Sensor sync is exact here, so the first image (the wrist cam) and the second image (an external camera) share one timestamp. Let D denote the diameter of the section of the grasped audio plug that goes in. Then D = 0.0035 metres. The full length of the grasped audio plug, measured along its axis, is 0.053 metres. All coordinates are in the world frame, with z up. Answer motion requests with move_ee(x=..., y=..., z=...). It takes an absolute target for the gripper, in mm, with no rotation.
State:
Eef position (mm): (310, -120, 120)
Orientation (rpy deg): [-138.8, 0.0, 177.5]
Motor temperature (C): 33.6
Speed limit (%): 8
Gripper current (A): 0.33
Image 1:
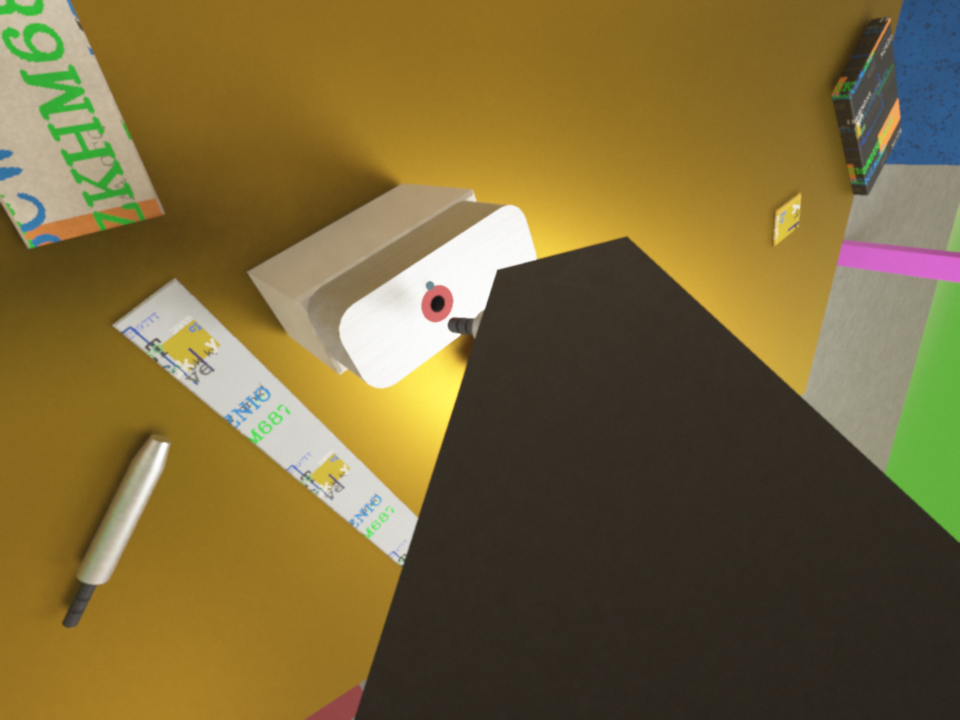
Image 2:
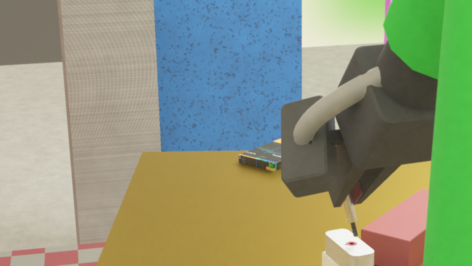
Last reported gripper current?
0.33 A

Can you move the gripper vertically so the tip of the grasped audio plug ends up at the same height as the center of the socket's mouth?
move_ee(x=310, y=-120, z=113)
